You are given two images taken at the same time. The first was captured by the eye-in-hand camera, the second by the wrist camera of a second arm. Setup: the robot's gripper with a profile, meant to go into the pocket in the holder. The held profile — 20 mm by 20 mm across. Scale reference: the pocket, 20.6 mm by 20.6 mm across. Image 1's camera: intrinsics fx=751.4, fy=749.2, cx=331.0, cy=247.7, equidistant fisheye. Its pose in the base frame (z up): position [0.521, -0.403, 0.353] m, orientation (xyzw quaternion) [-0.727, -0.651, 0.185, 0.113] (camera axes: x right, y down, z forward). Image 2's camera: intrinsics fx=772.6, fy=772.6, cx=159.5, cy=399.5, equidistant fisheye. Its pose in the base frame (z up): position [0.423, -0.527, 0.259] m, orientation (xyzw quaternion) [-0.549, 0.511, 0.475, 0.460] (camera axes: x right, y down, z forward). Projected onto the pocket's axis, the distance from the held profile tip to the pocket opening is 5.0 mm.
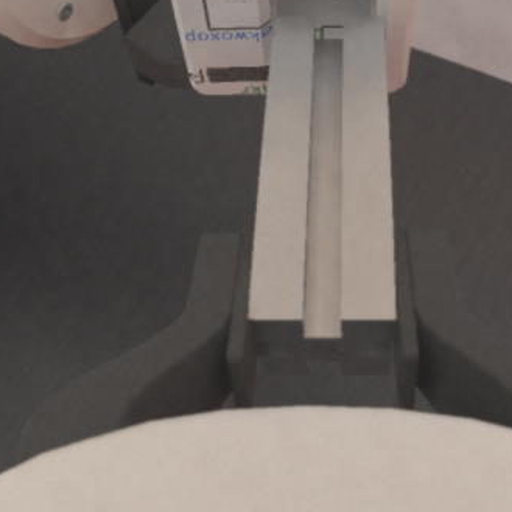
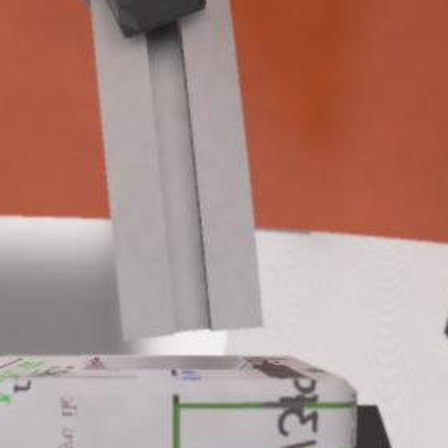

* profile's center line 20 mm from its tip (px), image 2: [177, 200]
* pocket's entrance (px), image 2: [170, 362]
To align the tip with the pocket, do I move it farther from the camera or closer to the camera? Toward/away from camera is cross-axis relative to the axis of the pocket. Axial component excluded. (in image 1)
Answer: closer
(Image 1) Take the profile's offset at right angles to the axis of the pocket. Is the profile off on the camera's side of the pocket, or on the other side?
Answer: the other side
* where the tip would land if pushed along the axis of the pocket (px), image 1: [329, 36]
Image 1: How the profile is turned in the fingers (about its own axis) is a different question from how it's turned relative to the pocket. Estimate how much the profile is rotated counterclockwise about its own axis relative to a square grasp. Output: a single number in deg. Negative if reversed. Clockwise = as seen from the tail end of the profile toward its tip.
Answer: -0.1
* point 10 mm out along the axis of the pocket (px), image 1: [323, 64]
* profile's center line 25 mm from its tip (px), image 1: [327, 154]
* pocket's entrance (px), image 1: [323, 25]
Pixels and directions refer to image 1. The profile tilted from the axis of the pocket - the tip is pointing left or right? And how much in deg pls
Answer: 1.4° right
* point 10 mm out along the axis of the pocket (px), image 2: [170, 297]
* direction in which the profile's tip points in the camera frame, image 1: [0.01, -0.85, 0.53]
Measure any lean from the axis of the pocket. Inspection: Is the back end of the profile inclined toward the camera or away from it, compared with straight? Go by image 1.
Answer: The back end is inclined 5.6° toward the camera.
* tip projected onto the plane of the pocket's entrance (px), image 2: [189, 361]
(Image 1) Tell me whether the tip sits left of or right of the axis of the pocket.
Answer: right
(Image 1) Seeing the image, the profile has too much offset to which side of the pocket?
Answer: The right
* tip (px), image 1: [330, 55]
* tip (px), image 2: [189, 329]
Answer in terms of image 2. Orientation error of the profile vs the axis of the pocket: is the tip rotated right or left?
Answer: right
